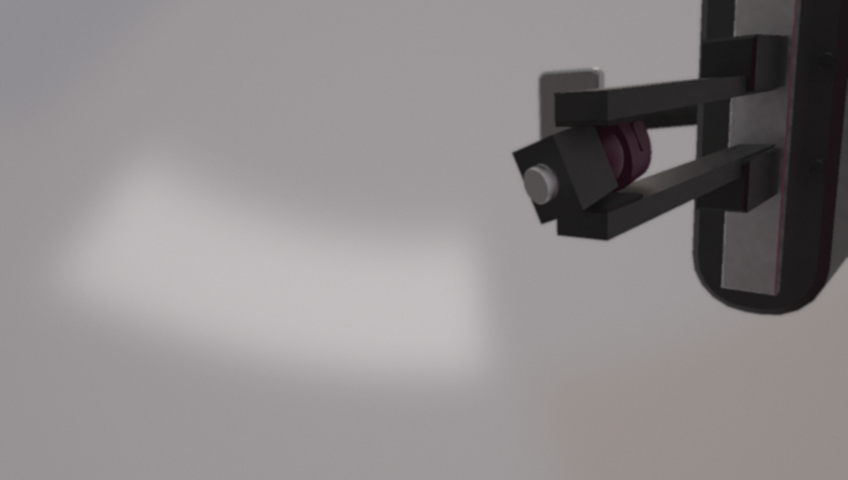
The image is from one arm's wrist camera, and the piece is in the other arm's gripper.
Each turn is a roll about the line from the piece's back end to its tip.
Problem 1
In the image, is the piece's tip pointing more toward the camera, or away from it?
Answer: toward
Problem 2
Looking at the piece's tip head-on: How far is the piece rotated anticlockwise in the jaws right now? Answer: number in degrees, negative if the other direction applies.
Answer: +21
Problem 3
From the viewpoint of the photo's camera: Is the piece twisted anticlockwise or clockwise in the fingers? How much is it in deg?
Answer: anticlockwise, 21°
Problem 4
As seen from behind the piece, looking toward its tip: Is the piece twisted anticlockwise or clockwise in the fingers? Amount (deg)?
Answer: clockwise, 21°
